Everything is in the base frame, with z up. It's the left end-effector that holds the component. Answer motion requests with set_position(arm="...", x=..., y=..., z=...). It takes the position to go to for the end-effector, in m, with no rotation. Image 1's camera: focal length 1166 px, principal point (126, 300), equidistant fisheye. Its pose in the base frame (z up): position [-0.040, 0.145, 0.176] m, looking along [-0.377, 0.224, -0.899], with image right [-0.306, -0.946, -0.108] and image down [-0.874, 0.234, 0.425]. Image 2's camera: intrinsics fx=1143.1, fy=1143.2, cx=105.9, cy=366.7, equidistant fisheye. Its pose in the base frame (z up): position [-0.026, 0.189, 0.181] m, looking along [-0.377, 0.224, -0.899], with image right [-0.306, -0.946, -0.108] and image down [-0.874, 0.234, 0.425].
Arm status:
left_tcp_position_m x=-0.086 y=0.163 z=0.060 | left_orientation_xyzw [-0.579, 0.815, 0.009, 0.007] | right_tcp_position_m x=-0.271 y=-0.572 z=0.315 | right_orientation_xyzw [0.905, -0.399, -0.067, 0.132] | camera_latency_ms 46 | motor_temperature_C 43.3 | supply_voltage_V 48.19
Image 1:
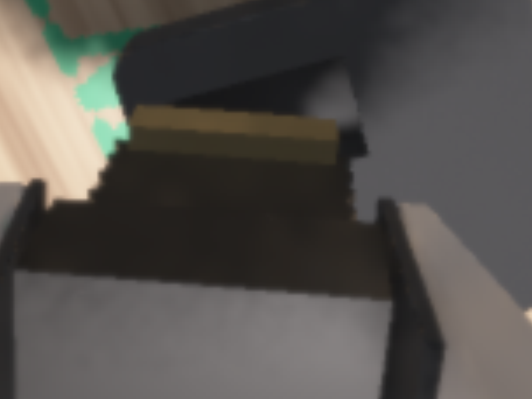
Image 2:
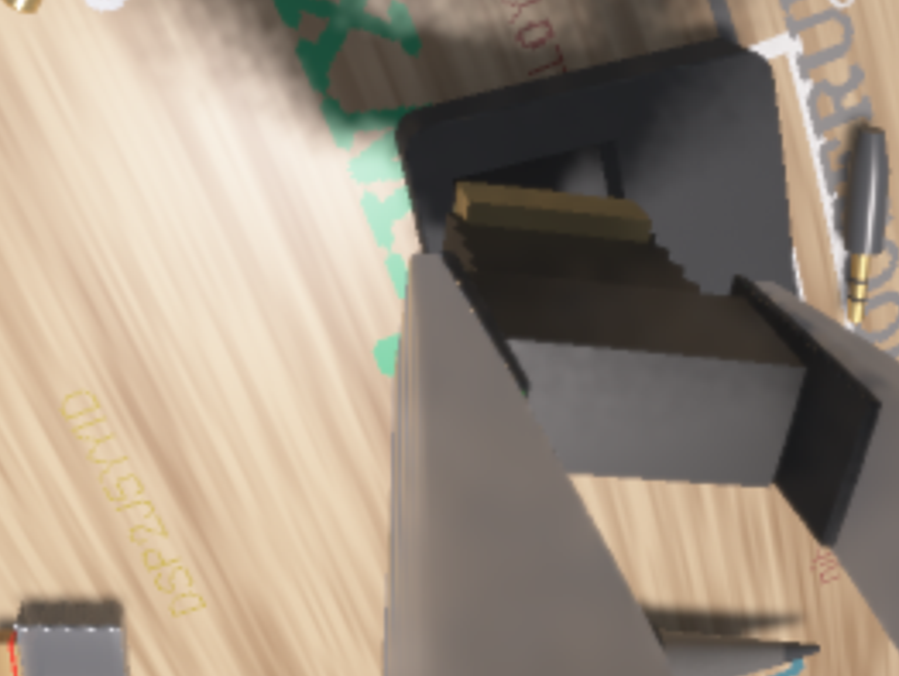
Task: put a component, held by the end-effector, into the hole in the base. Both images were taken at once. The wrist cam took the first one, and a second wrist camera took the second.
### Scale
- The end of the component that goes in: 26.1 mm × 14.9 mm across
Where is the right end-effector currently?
x=-0.271 y=-0.572 z=0.315
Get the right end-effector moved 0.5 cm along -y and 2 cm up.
set_position(arm="right", x=-0.271, y=-0.577, z=0.335)
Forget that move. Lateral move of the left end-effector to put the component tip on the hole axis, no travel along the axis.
set_position(arm="left", x=-0.087, y=0.159, z=0.060)
